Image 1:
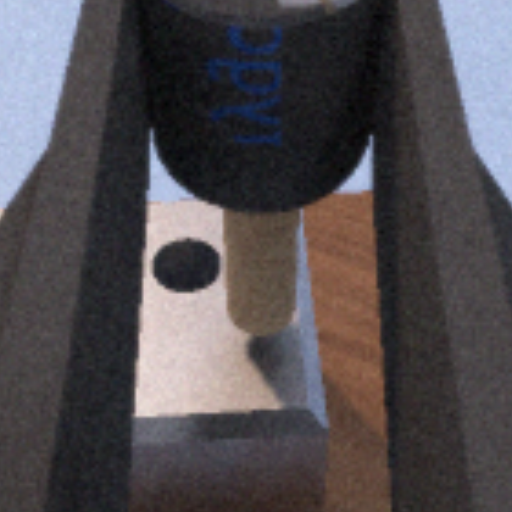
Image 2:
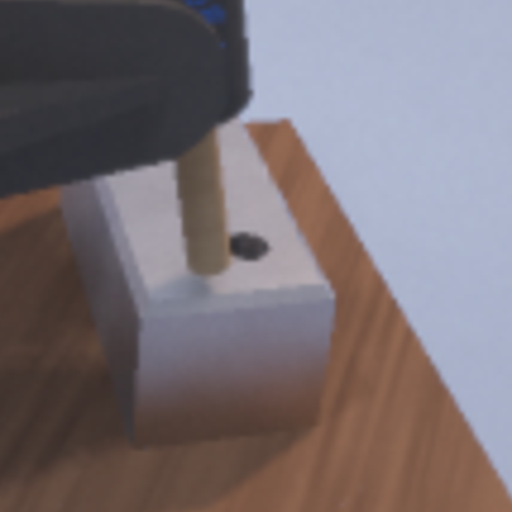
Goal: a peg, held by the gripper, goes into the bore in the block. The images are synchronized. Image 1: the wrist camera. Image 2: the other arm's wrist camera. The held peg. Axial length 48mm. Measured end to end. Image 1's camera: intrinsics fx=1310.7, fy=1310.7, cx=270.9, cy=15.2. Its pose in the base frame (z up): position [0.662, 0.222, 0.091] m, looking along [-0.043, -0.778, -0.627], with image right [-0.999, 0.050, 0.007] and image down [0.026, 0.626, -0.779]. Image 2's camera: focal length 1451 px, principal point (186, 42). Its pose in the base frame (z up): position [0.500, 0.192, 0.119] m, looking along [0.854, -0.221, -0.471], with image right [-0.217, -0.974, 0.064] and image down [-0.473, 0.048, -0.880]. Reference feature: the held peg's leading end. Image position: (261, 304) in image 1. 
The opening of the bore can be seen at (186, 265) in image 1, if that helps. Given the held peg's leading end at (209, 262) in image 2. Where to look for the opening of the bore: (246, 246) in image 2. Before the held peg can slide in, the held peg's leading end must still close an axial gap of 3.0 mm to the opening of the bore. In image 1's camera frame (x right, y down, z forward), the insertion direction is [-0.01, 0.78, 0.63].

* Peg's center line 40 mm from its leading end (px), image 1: (260, 12)
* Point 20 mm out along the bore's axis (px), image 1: (179, 113)
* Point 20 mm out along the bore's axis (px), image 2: (258, 131)
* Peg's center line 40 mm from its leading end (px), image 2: (179, 16)
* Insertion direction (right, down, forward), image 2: [-0.06, 0.88, 0.47]
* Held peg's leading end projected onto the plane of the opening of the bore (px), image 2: (207, 279)
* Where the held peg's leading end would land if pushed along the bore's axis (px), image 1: (261, 324)
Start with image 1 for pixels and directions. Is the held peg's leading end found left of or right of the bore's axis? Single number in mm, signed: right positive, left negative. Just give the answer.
7
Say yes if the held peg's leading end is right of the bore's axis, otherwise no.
Yes
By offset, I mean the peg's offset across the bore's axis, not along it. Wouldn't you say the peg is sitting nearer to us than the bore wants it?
Yes
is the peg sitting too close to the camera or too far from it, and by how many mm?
too close to the camera, 7 mm
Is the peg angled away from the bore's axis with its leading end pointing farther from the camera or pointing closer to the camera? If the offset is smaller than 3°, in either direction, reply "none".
Farther
